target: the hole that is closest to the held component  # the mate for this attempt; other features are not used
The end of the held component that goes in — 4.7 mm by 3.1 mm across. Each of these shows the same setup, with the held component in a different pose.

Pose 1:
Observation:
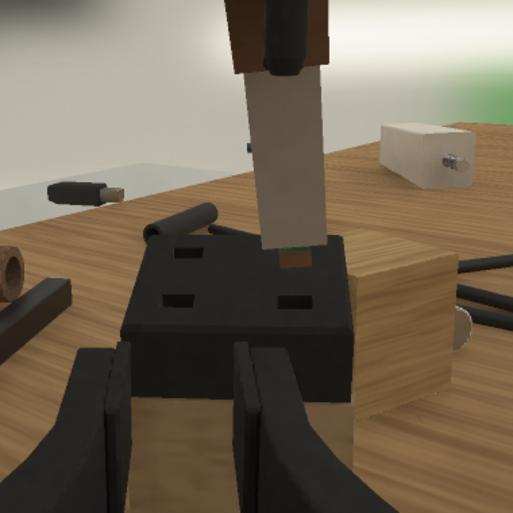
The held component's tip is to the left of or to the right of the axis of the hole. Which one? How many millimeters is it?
Right, 0.1 mm
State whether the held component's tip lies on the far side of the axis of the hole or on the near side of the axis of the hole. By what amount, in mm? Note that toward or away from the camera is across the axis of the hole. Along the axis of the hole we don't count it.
Far side, 0.1 mm
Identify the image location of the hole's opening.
(294, 302)

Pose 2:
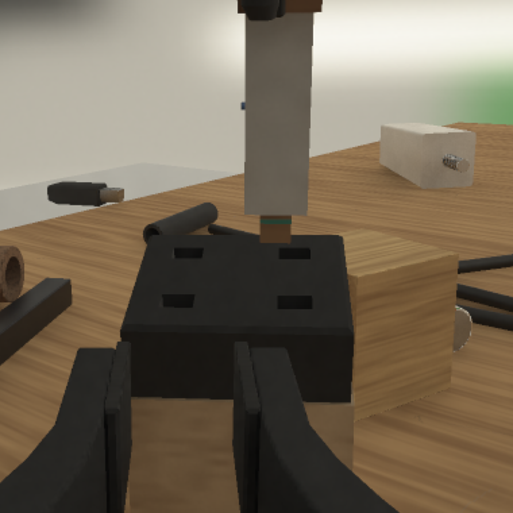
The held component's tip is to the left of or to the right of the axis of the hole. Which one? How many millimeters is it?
Left, 3.0 mm
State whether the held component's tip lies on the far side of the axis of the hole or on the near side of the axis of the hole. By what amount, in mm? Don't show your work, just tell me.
Far side, 4.0 mm
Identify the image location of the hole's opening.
(294, 302)
